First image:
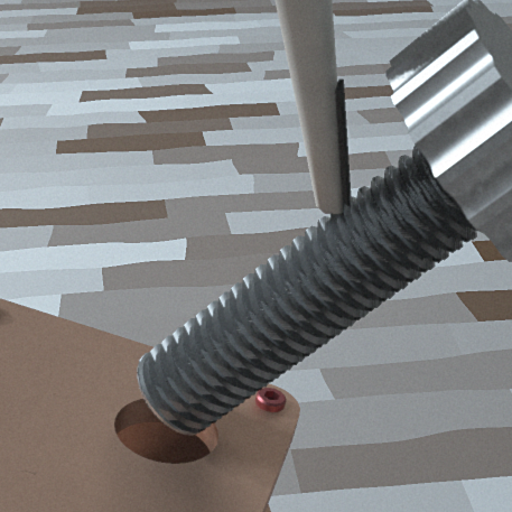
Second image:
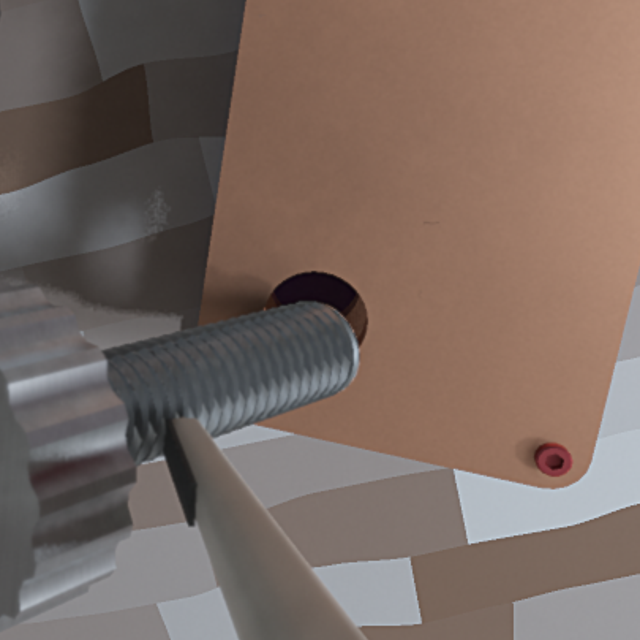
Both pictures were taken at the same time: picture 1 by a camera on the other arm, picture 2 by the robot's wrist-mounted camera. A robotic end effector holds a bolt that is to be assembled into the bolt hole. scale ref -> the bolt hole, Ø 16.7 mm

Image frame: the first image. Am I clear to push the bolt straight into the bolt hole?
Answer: No. Tilt the bolt's back end 34° left and 5° away from the camera, pivoting on its leading end. Move the bolt 4 mm toward the camera. Then slide it straight in.
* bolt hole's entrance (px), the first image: [166, 429]
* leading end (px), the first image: [171, 394]
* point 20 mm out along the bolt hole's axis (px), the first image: [188, 325]
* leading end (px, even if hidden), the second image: [318, 347]
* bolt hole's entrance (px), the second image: [315, 319]
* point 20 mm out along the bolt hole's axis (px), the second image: [315, 357]
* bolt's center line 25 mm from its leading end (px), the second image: [220, 377]
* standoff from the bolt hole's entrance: 4 mm
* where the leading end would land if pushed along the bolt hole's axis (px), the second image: [318, 339]
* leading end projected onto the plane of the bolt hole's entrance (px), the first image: [166, 415]
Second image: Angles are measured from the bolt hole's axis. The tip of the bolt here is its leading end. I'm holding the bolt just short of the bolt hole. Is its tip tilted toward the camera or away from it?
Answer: Away from the camera.
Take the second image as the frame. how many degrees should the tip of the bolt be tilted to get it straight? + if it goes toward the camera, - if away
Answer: +5°
